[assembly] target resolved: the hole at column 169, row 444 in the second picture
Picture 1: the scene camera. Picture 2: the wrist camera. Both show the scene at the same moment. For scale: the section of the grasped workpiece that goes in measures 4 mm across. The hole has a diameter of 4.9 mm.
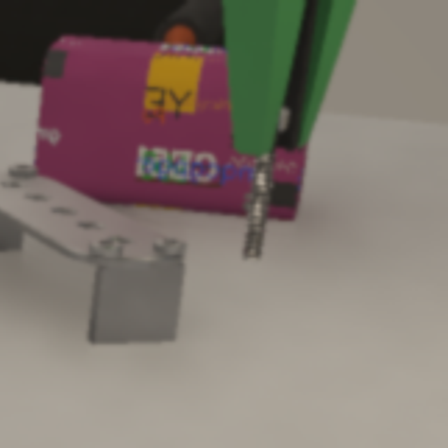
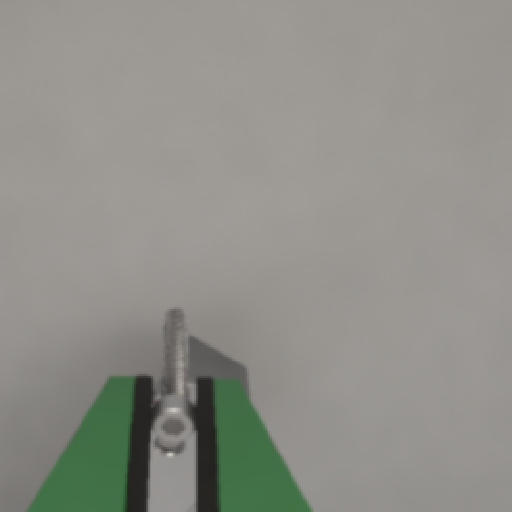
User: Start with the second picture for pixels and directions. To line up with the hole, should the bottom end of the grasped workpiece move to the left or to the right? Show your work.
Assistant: Tip at [175, 316], hole at [169, 444]
Gap along the axis ≈ 1.8 mm
Pushed straight in, it lands at [175, 311]
Its miss has a component of 4.4 px to the right
Scale that way ≈ 5.62 px/mm
Offset = 4.4 / 5.62 = 0.8 mm
Answer: Left
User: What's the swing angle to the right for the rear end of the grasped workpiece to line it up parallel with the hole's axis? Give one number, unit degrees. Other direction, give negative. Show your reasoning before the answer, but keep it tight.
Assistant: Tip at [175, 316]
20 mm back along its center line: [174, 391]
If it were straight, that would be at [175, 390]
The difference has a component of 1.0 px to the left
At about 6.83 px/mm, that's 1.0 / 6.83 = 0.1 mm
Its rear end leans asin(0.1 / 20) = 0° that way
Answer: 0
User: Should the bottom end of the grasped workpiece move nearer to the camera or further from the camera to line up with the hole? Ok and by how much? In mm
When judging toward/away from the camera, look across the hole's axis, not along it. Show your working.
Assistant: The second picture: tip at [175, 316], hole at [169, 444]
The first picture: tip at [251, 259], hole at [119, 240]
Let g be the gap along the axis, d the offset away from the second picture's camera, and s the offset to the right in the second picture
s ≈ 0.8 mm
In the second picture it looks -21.0 mm out along the axis: 0.65 g + 0.76 d = -21.0
In the first picture it looks -1.5 mm out along the axis: 0.98 g + 0.11 d - 0.19 s = -1.5
Solving: g = 1.9 mm, d = -29.3 mm
Answer: 29.3 mm further
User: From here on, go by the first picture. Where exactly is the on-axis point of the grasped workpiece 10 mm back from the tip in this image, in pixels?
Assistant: [258, 206]
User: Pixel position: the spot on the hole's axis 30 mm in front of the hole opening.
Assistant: [138, 86]
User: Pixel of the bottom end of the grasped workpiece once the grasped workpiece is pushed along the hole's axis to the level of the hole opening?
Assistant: [249, 268]
